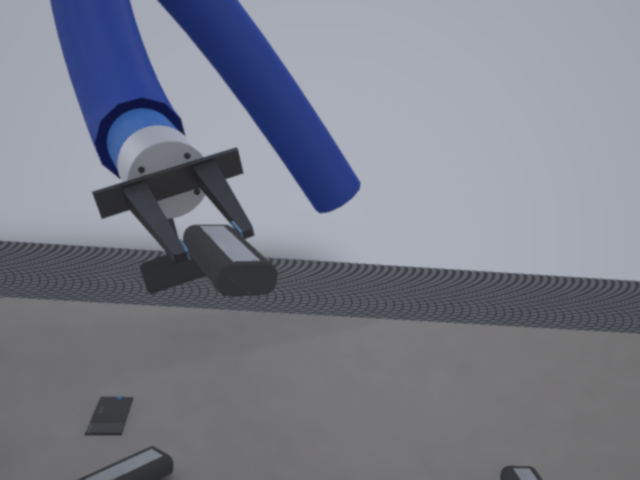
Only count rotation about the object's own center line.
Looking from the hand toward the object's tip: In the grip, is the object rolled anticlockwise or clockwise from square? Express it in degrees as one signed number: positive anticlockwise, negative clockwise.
+19.3

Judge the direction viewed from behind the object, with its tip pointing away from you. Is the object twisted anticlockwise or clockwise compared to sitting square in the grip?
anticlockwise

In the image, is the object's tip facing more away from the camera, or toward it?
toward

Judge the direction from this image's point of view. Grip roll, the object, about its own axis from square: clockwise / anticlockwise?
clockwise
